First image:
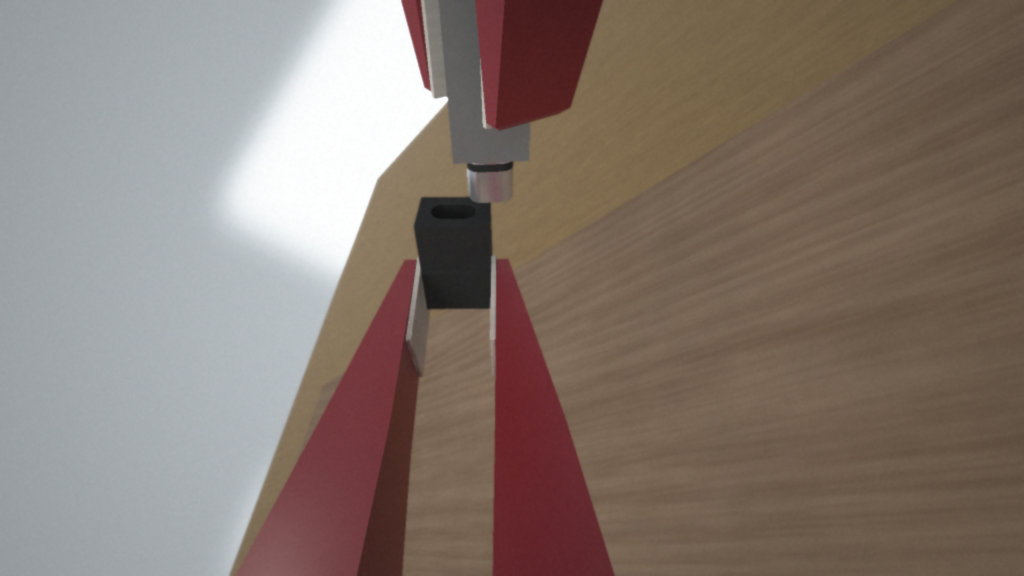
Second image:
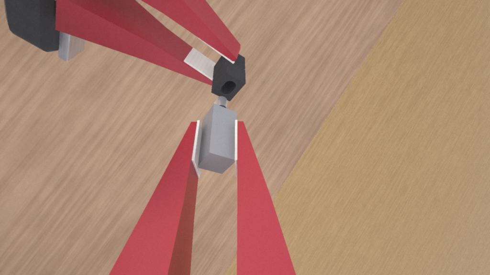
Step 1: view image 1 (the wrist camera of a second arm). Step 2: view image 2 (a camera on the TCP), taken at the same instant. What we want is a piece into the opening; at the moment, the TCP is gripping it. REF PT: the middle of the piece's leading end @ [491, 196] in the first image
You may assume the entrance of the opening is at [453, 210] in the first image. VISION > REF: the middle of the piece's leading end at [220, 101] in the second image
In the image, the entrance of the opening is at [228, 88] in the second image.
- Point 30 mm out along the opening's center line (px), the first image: [441, 78]
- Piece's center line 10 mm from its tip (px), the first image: [489, 155]
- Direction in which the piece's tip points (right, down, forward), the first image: [0.00, 0.76, 0.65]
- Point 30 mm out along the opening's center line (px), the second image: [226, 127]
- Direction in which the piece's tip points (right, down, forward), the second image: [-0.02, -0.80, 0.60]
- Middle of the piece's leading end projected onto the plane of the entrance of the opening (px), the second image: [220, 97]
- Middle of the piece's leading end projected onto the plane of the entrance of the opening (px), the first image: [491, 210]
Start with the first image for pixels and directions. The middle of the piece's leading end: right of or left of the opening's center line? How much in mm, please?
Right, 9.0 mm
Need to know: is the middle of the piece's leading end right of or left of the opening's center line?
Right
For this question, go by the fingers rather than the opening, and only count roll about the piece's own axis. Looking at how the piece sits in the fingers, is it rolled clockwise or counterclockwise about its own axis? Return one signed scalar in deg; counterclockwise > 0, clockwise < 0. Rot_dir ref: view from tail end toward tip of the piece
-31
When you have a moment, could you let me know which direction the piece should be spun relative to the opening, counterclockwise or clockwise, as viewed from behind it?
Clockwise
